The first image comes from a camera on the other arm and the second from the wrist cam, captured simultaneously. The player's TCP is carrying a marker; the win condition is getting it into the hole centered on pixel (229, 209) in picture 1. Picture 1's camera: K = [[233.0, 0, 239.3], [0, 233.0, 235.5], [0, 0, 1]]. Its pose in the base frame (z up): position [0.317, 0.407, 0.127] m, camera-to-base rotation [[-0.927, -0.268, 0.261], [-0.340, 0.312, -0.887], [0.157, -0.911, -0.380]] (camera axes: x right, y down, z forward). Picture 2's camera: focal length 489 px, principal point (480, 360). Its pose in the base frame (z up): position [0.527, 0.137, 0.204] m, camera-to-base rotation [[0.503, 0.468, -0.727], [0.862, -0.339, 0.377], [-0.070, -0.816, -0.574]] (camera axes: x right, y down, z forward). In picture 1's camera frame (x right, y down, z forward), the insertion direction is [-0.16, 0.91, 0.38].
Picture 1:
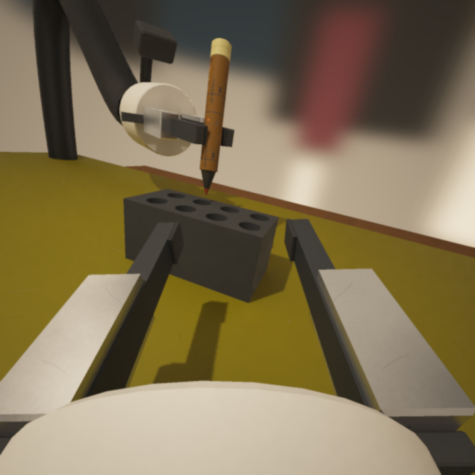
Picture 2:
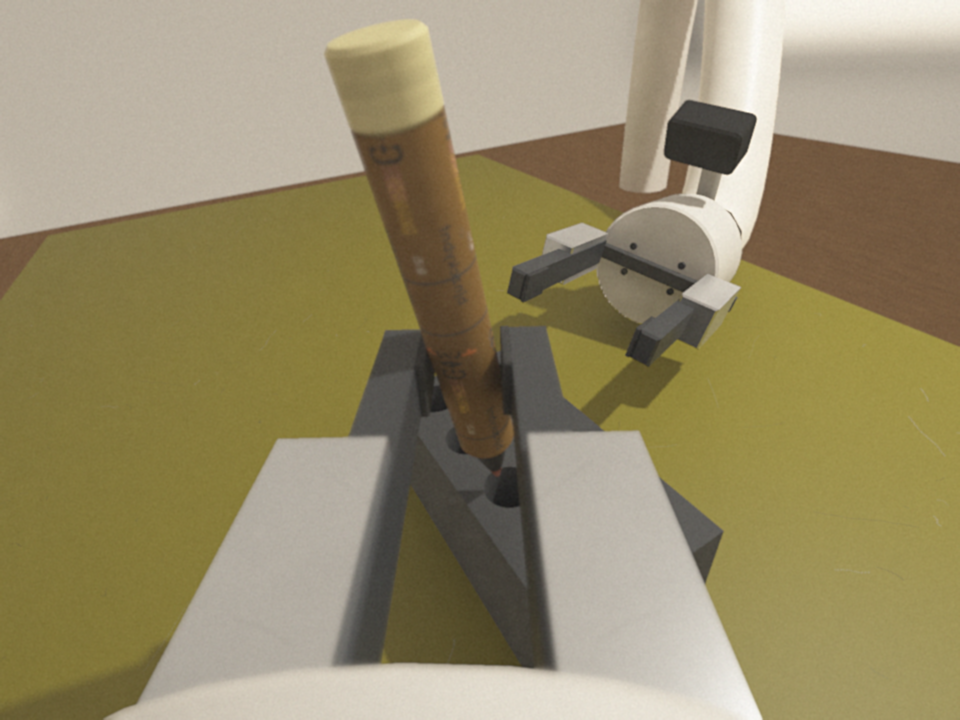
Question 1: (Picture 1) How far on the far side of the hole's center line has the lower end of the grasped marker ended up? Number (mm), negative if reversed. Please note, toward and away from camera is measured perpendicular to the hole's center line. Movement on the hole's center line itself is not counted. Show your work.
Picture 1: leading end at (206, 194), hole at (229, 209)
Picture 2: leading end at (497, 474), hole at (468, 437)
Let g be the gap along the axis, d the offset away from picture 1's camera, and s the offset to the right in picture 1
s ≈ -25.5 mm
In picture 1 it looks 11.4 mm out along the axis: 0.96 g + 0.28 d + 0.02 s = 11.4
In picture 2 it looks -14.1 mm out along the axis: 0.72 g - 0.51 d + 0.46 s = -14.1
Solving: g = 7.8 mm, d = 15.7 mm
=> 15.7
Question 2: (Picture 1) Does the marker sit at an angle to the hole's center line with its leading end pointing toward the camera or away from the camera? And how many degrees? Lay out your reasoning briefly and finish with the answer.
If it were straight, the marker would be seen about 76° from end-on
It's seen about 88° from end-on
Its tail end leans 88 - 76 = 12° away from the camera, so its leading end points toward the camera
=> toward, 12 degrees
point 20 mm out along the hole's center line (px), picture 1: (232, 189)
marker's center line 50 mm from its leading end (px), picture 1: (211, 143)
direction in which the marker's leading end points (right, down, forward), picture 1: [-0.13, 0.97, 0.20]
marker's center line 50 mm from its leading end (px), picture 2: (470, 380)
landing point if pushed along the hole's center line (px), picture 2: (498, 488)
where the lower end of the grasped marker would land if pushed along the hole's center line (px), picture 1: (205, 201)
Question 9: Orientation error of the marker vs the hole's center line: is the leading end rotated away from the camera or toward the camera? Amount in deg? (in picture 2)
away, 9 degrees
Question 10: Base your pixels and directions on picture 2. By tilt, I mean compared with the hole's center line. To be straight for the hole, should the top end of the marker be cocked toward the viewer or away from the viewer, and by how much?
Away from the viewer, 9°
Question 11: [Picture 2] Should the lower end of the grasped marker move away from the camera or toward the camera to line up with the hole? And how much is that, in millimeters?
away, 28.2 mm
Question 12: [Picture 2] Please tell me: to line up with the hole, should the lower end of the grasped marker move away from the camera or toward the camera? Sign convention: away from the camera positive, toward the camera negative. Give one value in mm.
28.2
